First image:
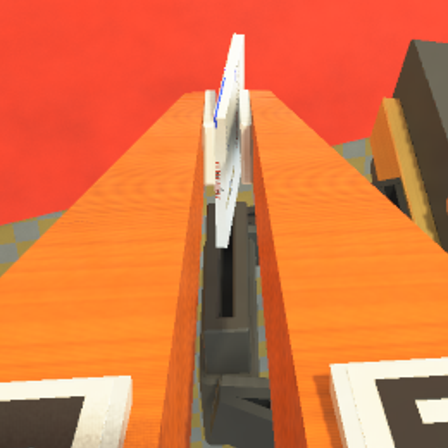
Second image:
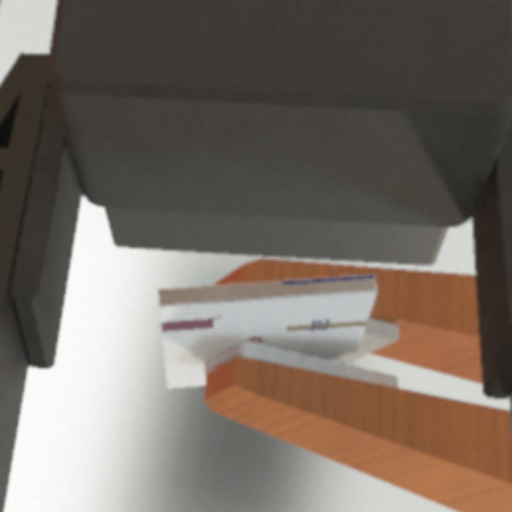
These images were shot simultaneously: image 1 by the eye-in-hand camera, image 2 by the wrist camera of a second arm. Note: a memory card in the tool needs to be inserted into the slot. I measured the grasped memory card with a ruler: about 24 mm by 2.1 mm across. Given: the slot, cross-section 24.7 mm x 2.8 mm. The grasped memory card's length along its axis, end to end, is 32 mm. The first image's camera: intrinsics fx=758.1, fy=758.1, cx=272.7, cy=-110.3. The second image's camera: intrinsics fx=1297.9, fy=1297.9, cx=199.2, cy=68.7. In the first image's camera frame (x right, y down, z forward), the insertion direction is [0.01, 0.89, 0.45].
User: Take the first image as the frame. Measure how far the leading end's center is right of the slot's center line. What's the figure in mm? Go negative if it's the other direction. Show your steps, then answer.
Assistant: Leading end at (231, 198), slot at (226, 260)
Gap along the axis ≈ 18.3 mm
Pushed straight in, it lands at (234, 258)
Its miss has a component of 8.3 px right
Scale that way ≈ 4.69 px/mm
Offset = 8.3 / 4.69 = 1.8 mm
So: 1.8
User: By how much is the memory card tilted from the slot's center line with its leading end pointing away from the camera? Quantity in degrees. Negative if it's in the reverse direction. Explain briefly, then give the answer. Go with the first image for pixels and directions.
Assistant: If it were straight, the memory card would be seen about 41° from end-on
It's seen about 43° from end-on
Its rear end leans 43 - 41 = 2° away from the camera, so its leading end points towards the camera
So: -2
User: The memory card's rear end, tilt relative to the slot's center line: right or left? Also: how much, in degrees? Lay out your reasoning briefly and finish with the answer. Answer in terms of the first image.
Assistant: Leading end at (231, 198)
30 mm back along its center line: (229, 80)
If it were straight, that would be at (224, 83)
The difference has a component of 4.9 px right
At about 5.39 px/mm, that's 4.9 / 5.39 = 0.9 mm
Its rear end leans asin(0.9 / 30) = 2° that way, so its leading end points left
So: 2 deg right
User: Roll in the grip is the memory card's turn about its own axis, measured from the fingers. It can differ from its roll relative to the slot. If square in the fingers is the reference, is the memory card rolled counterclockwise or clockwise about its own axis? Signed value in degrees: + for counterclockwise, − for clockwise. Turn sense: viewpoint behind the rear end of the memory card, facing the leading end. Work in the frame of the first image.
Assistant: -9
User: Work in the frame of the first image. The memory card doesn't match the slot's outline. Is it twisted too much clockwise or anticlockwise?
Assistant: clockwise
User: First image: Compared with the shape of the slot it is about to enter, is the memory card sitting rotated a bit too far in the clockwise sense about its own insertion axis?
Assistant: Yes
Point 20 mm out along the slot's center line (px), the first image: (222, 194)
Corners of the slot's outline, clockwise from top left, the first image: (220, 213), (232, 212), (232, 314), (219, 315)
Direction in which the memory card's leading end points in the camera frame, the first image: [-0.01, 0.90, 0.43]
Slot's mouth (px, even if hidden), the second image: (274, 213)
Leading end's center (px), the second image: (267, 289)
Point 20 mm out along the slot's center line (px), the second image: (271, 279)
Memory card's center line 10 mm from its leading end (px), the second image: (264, 319)
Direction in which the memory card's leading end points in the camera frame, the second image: [-0.01, -0.49, -0.87]
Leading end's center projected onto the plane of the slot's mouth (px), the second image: (270, 229)
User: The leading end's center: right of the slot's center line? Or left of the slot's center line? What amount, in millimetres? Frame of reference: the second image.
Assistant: 0.4 mm left
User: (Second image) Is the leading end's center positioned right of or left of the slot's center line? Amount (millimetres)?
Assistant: 0.4 mm left
